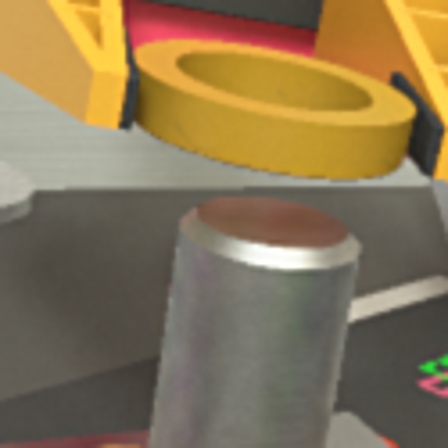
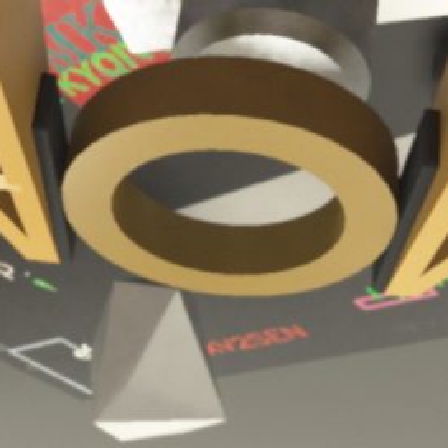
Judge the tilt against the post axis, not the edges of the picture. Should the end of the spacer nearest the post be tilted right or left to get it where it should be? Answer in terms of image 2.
right

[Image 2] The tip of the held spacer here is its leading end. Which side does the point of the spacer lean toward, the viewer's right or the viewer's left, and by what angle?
The viewer's left, 3°

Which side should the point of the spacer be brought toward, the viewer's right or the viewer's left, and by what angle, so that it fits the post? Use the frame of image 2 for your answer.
The viewer's right, 3°

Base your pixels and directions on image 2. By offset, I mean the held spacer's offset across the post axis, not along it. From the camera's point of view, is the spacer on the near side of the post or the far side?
The near side.

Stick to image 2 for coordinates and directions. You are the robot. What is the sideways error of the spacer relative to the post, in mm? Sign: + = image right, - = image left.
-3 mm

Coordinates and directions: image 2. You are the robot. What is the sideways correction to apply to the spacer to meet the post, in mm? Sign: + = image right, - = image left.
+3 mm
